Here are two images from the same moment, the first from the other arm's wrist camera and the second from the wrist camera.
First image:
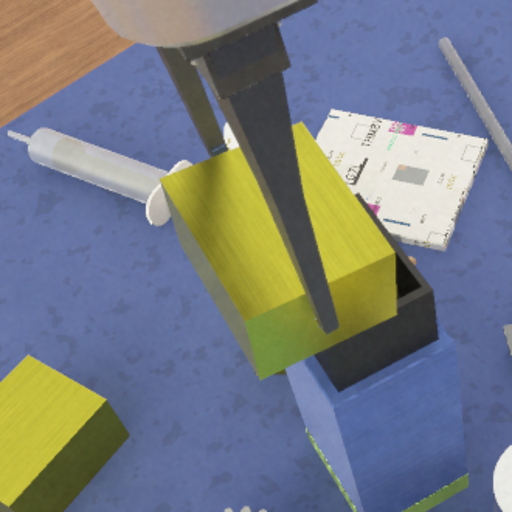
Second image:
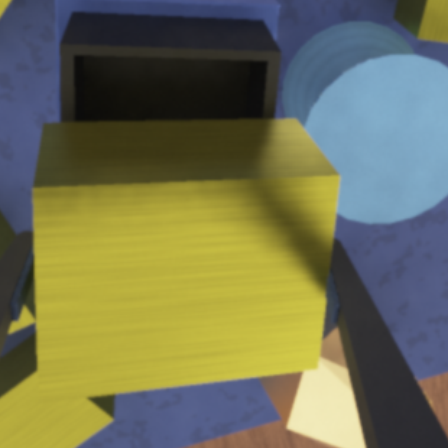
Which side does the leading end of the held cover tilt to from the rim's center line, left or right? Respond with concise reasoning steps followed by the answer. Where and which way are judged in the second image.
Leading end at (172, 210)
20 mm back along its center line: (184, 261)
If it were straight, that would be at (175, 266)
The difference has a component of 8.9 px right
At about 5.48 px/mm, that's 8.9 / 5.48 = 1.6 mm
Its tail end leans asin(1.6 / 20) = 5° that way, so its leading end points left
=> left
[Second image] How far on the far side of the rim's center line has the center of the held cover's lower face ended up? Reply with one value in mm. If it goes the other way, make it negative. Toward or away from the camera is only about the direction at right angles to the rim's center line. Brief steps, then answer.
The second image: leading end at (172, 210), rim at (170, 126)
The first image: leading end at (287, 280), rim at (342, 264)
Let g be the gap along the axis, d the offset away from the second image's camera, and s the offset to the right in the second image
s ≈ -0.9 mm
In the second image it looks 17.9 mm out along the axis: 0.41 g + 0.91 d + 0.01 s = 17.9
In the first image it looks -0.9 mm out along the axis: 0.63 g - 0.31 d - 0.71 s = -0.9
Solving: g = 5.9 mm, d = 17.0 mm
=> 17.0
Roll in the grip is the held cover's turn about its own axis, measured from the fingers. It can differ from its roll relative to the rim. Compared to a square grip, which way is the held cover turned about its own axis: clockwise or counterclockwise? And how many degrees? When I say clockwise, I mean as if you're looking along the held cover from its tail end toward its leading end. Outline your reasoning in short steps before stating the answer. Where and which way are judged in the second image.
Across its leading end, its midline runs from (45, 217) to (287, 204)
Square in the fingers, that would run from (45, 216) to (287, 205)
So it's rolled about 0°
=> 0 degrees
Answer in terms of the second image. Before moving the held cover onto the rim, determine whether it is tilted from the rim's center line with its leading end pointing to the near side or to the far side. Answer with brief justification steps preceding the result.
If it were straight, the held cover would be seen about 31° from end-on
It's seen about 29° from end-on
Its tail end leans 31 - 29 = 2° to the near side, so its leading end points to the far side
=> far side
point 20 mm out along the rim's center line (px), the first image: (332, 219)
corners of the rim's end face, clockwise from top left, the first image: (255, 240), (358, 192), (433, 289), (325, 345)
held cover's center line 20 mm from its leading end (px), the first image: (279, 235)
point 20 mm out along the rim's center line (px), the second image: (174, 170)
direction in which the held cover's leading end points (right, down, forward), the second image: [-0.26, -0.31, 0.91]
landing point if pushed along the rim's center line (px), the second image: (171, 196)
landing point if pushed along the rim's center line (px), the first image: (291, 292)
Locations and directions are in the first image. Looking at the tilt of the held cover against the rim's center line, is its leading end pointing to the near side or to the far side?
far side
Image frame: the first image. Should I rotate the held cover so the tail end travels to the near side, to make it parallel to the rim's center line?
no
